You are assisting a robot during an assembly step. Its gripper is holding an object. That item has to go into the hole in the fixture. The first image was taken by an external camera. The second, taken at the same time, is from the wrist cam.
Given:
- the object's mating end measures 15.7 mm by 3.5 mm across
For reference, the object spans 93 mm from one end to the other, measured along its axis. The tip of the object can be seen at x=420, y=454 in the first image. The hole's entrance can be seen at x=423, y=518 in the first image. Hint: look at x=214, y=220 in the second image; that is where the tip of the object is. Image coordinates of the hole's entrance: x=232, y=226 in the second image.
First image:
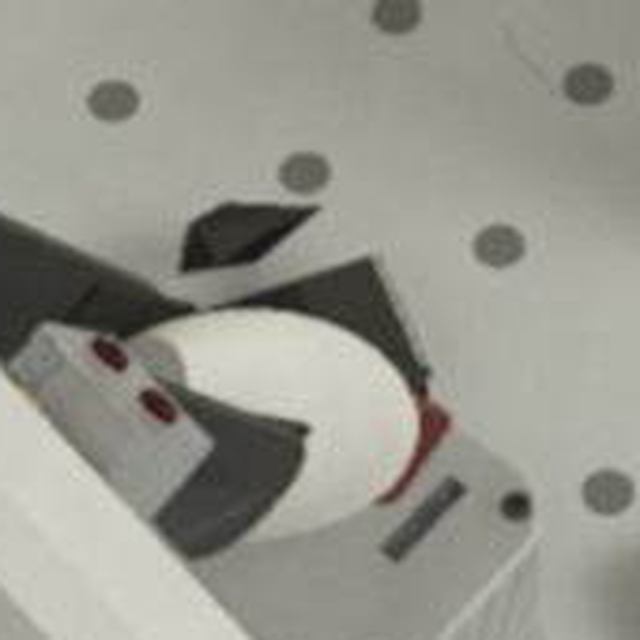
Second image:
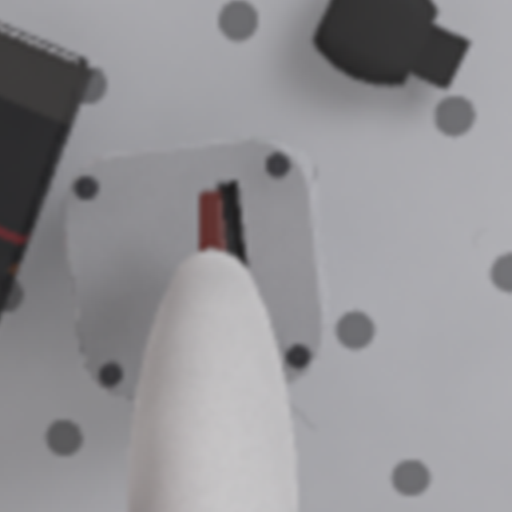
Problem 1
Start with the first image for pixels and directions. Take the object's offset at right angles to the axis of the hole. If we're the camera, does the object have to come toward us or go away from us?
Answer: toward us
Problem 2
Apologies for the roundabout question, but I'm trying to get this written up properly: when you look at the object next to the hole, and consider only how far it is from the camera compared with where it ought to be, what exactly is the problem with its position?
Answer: It's too far from the camera
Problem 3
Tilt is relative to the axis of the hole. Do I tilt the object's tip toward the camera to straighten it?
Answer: Yes.
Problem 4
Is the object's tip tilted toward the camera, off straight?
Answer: No.
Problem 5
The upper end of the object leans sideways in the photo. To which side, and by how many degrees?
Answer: Left, 22°
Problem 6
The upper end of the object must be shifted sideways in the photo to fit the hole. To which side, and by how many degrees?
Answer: Right, 22°
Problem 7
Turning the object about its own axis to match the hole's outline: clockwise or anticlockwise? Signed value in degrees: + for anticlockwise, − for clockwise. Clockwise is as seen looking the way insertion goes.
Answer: 4
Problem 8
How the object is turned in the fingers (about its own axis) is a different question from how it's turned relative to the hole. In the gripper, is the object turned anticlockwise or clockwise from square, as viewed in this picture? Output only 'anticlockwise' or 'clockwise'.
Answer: anticlockwise
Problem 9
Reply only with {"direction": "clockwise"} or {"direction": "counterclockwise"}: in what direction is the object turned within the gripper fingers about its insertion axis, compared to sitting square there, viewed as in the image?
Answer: {"direction": "counterclockwise"}
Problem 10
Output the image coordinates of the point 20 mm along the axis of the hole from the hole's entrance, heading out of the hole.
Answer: x=416, y=445
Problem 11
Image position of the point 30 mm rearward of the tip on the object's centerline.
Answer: x=336, y=441
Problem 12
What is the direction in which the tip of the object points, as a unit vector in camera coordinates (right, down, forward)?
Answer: [0.32, -0.05, 0.95]
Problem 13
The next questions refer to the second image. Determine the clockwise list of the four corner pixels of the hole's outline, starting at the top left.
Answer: x=216, y=182, x=238, y=180, x=248, y=270, x=226, y=272
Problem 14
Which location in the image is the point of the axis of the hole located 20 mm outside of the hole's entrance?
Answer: x=221, y=236
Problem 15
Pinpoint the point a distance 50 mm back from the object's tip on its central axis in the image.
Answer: x=212, y=442
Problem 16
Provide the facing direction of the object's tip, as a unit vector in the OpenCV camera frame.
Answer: [0.00, -0.67, 0.74]
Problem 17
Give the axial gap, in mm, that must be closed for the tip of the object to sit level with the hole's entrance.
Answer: 13 mm
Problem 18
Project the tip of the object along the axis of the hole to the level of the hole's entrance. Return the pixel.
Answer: x=221, y=214
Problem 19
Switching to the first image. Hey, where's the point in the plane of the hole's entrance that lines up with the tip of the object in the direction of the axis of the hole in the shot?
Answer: x=424, y=501
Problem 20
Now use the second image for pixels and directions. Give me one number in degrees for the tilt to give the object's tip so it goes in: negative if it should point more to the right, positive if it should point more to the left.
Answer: -5°
